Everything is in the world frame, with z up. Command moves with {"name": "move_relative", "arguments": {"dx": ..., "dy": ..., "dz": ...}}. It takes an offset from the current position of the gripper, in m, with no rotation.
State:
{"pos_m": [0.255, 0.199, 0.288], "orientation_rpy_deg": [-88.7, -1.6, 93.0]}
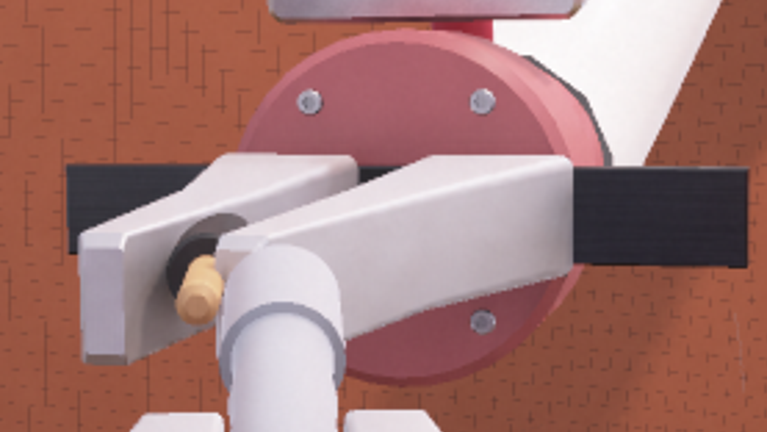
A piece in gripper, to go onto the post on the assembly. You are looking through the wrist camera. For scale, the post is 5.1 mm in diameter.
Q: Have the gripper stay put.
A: {"name": "move_relative", "arguments": {"dx": 0.000, "dy": 0.000, "dz": 0.000}}
